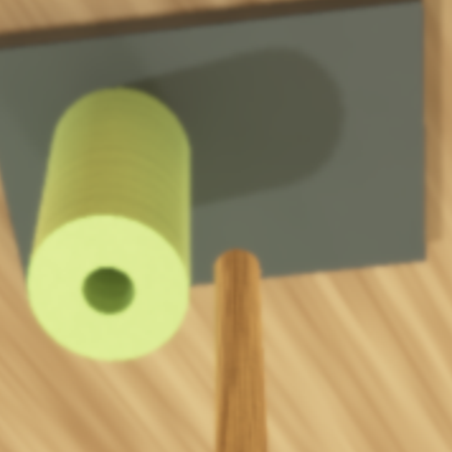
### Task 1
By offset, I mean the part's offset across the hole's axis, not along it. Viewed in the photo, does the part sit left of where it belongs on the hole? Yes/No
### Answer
No
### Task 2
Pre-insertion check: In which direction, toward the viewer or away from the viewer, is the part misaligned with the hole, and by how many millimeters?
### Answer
Toward the viewer, 12.6 mm
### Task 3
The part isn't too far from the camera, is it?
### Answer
No, it isn't.
